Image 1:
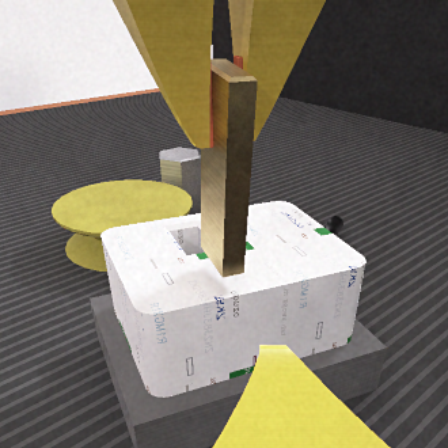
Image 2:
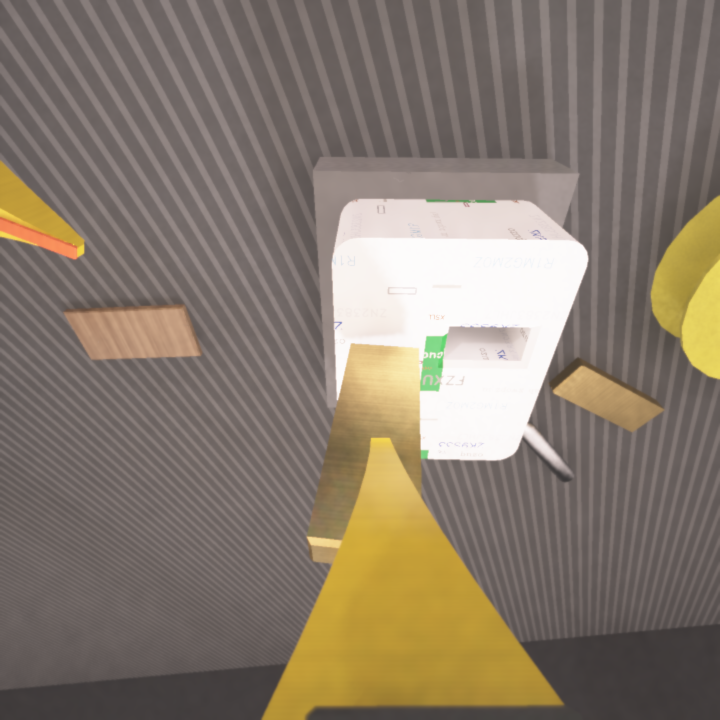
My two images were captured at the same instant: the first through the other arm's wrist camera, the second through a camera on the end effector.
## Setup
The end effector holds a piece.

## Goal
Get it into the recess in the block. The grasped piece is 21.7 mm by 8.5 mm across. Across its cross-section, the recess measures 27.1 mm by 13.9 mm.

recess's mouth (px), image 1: [192, 236]
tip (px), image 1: [221, 261]
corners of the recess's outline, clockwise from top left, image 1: [168, 227], [197, 222], [219, 247], [187, 253]
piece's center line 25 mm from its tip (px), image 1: [223, 199]
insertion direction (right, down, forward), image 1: [-0.01, 0.80, 0.59]
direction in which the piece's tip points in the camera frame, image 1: [-0.06, 0.75, 0.66]
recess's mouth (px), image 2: [487, 347]
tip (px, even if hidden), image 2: [384, 354]
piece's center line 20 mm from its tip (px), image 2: [380, 396]
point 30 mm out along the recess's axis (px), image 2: [513, 411]
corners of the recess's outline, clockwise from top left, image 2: [449, 329], [534, 330], [522, 364], [444, 363]
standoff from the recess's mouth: 5.3 mm
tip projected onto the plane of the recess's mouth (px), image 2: [383, 344]
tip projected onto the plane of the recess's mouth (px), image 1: [222, 273]
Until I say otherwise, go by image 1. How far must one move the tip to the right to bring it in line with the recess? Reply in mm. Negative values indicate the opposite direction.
-11.2
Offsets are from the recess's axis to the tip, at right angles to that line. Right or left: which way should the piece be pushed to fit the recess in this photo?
It should be pushed to the left.
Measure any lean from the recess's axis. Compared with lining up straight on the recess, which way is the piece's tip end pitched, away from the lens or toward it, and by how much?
Away from the lens, 5°
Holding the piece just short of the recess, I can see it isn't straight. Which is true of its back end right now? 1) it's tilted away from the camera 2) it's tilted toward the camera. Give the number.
2
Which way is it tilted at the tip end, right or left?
left
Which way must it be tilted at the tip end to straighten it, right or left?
right
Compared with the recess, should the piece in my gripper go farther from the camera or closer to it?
It should go farther from the camera.
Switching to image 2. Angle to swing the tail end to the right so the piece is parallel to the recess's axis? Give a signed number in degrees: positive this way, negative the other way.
+5
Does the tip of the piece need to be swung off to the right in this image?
No.
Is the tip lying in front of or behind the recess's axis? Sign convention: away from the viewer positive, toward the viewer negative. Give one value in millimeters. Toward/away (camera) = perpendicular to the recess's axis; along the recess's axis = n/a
-10.8
